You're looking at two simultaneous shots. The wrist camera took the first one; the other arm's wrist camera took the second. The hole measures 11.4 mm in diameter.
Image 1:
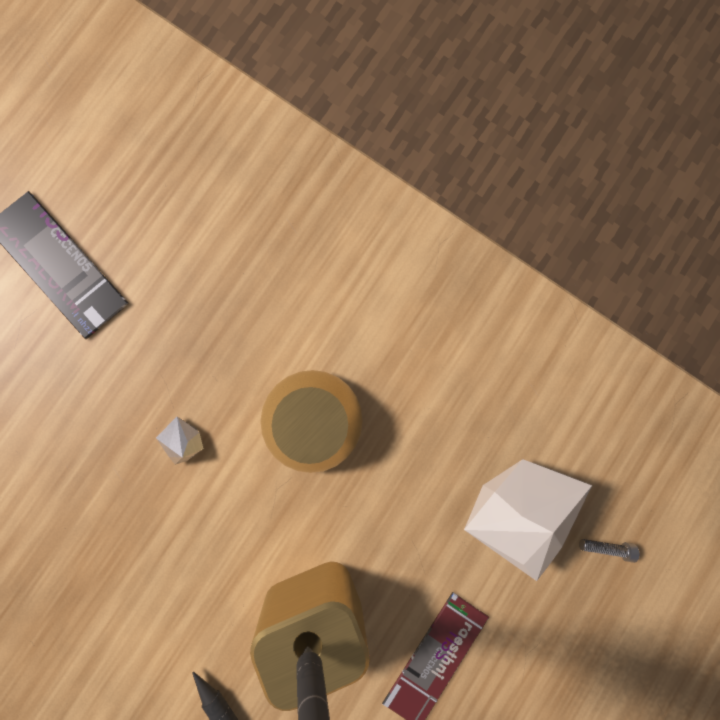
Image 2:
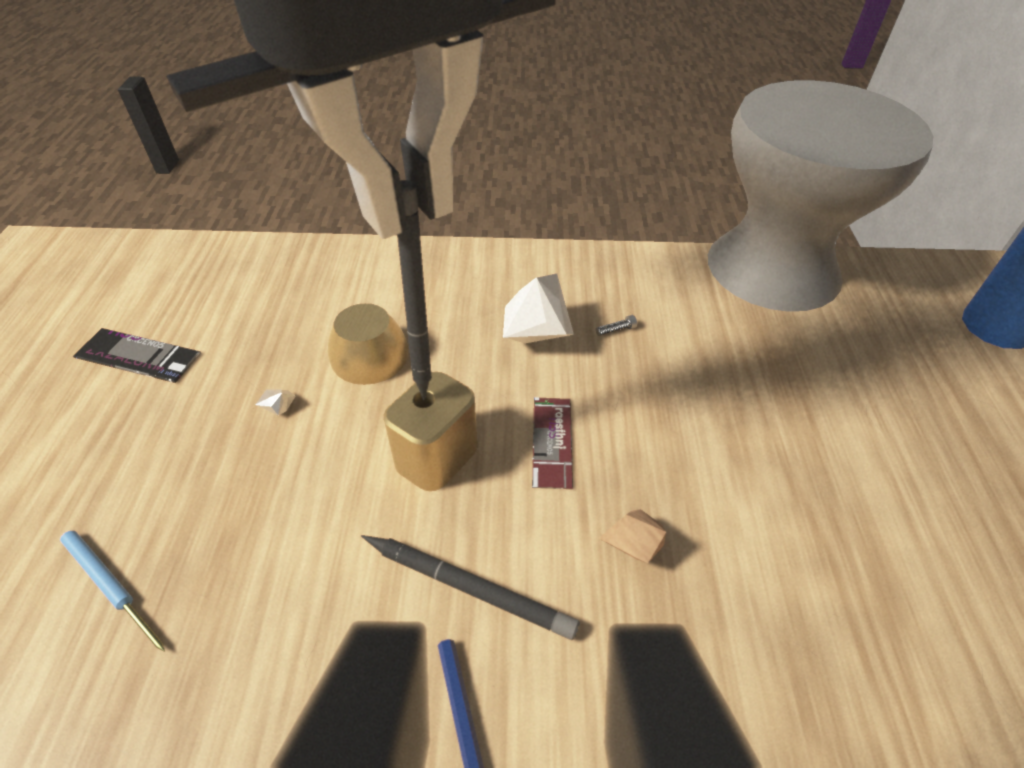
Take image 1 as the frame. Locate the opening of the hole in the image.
[307, 646]

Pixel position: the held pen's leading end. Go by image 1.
[307, 647]

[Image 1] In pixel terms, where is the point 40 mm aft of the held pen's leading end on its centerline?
[312, 703]

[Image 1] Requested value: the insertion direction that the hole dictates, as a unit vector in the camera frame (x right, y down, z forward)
[-0.06, 0.06, 1.00]

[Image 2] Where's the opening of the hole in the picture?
[423, 399]

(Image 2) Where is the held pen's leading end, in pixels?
[424, 399]

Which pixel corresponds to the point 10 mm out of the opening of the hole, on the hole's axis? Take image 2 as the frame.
[421, 386]

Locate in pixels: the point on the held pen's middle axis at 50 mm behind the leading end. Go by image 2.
[416, 321]

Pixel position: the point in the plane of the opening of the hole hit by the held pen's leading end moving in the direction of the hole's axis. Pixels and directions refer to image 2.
[424, 399]

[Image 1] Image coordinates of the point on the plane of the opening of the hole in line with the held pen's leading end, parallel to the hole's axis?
[307, 647]

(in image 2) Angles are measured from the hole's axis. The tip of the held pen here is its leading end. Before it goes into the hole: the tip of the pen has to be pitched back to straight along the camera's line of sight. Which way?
Away from the lens

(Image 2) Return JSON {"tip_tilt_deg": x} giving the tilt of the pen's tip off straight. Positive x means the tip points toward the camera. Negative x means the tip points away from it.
{"tip_tilt_deg": 7}

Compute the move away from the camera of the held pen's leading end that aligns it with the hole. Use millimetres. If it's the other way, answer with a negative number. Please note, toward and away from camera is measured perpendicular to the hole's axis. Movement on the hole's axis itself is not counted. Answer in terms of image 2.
0.3

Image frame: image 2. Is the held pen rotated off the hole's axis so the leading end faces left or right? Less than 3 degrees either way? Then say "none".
none
